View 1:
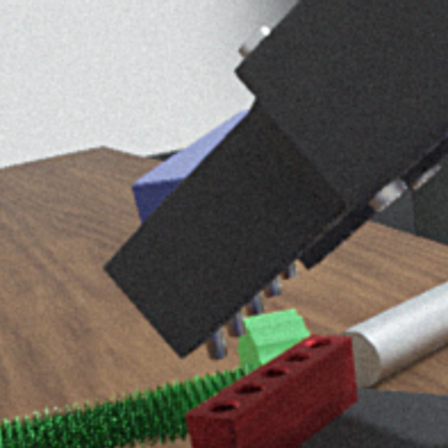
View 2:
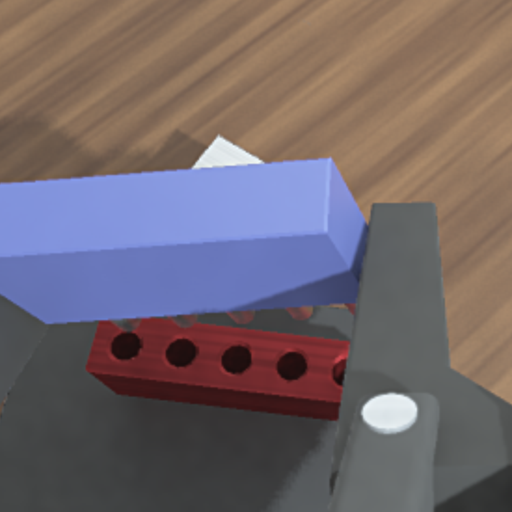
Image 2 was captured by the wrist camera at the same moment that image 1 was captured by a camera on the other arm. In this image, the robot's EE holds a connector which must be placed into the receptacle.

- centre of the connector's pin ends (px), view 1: [256, 313]
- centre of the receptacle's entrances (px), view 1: [274, 372]
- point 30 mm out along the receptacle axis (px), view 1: [251, 200]
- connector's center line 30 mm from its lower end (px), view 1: [216, 147]
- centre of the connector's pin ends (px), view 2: [243, 313]
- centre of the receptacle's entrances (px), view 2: [235, 358]
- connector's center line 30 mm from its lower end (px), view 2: [144, 213]
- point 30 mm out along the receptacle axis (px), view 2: [177, 282]
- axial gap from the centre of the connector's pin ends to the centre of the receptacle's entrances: 9.7 mm
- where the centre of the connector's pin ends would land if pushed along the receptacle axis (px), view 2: [258, 335]
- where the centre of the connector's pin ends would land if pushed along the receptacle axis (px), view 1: [263, 366]

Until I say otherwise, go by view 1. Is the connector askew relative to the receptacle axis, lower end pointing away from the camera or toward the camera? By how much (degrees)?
away, 7°

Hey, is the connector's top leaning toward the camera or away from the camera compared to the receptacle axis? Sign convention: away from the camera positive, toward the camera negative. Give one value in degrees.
-7

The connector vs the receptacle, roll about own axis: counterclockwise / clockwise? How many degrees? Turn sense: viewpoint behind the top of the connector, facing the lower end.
counterclockwise, 8°

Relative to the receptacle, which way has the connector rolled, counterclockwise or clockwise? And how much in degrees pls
counterclockwise, 8°

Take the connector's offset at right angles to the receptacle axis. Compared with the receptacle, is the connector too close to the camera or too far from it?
Too far

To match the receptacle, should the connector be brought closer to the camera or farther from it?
Closer

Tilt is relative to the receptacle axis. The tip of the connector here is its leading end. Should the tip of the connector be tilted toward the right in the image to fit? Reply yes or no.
no

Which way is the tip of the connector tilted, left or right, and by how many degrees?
Right, 5 degrees

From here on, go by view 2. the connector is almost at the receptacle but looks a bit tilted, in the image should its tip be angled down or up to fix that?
its tip should be angled up.

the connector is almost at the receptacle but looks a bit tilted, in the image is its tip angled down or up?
its tip is angled down.
